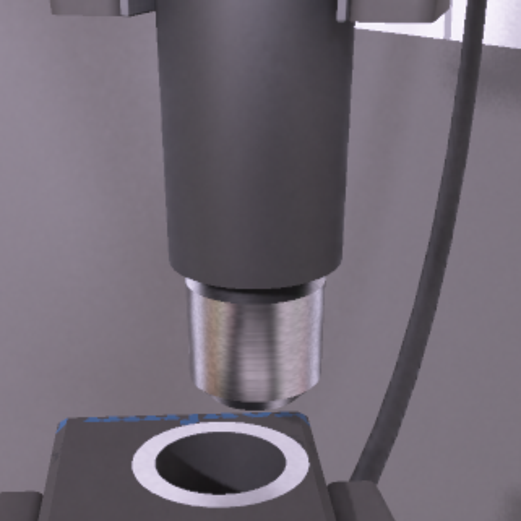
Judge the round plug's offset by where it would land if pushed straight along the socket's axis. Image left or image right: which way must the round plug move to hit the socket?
Image left
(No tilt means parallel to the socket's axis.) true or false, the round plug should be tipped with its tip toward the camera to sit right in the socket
true
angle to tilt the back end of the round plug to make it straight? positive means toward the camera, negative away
-2°
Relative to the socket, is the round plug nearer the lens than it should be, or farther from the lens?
Farther
